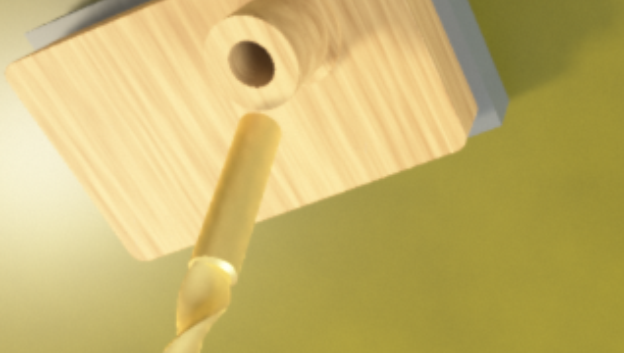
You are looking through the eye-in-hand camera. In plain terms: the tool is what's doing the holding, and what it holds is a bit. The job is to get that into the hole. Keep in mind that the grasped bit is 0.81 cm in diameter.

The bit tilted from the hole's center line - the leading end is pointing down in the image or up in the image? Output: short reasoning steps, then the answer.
Leading end at (261, 126)
50 mm back along its center line: (198, 315)
If it were straight, that would be at (161, 231)
The difference has a component of 96.3 px down in the image
At about 5.82 px/mm, that's 96.3 / 5.82 = 16.5 mm
Its back end leans asin(16.5 / 50) = 19° that way, so its leading end points up in the image
So: Up
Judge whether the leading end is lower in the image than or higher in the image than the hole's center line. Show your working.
Leading end at (261, 126), hole at (251, 64)
Gap along the axis ≈ 1.2 mm
Pushed straight in, it lands at (263, 124)
Its miss has a component of 61.8 px down in the image
Scale that way ≈ 5.27 px/mm
Offset = 61.8 / 5.27 = 11.7 mm
So: Lower
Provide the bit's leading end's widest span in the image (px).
36 px
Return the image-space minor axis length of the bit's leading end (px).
24 px
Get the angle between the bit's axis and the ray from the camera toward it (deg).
41°
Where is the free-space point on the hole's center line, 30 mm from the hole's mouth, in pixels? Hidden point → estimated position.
(194, 113)
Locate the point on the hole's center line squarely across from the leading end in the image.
(249, 66)
